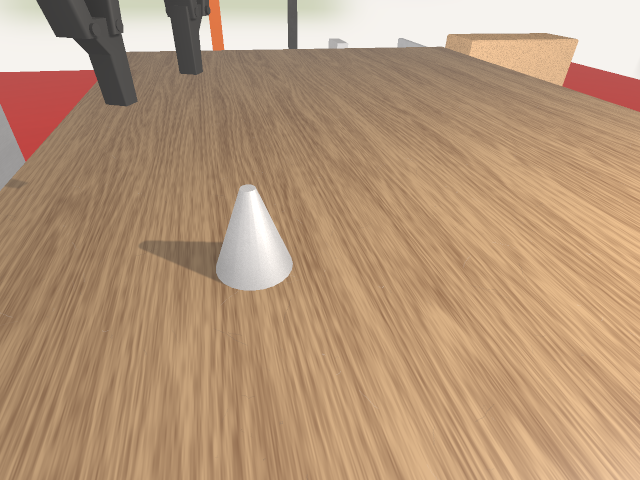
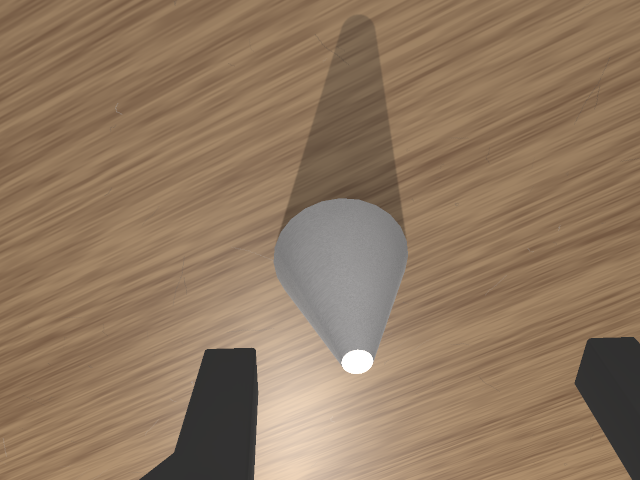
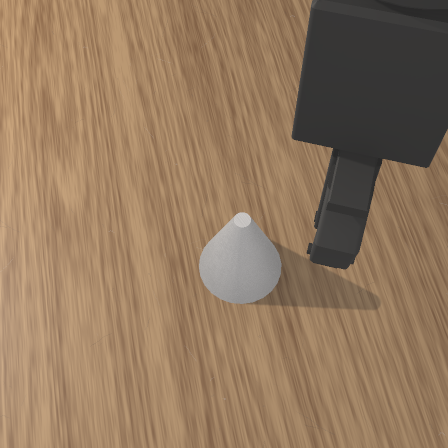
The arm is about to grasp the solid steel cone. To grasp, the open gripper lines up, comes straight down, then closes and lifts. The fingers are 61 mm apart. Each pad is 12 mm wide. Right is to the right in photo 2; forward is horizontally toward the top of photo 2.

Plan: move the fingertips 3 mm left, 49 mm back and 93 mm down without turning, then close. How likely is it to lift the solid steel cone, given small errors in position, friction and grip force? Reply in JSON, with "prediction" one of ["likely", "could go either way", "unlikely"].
{"prediction": "could go either way"}
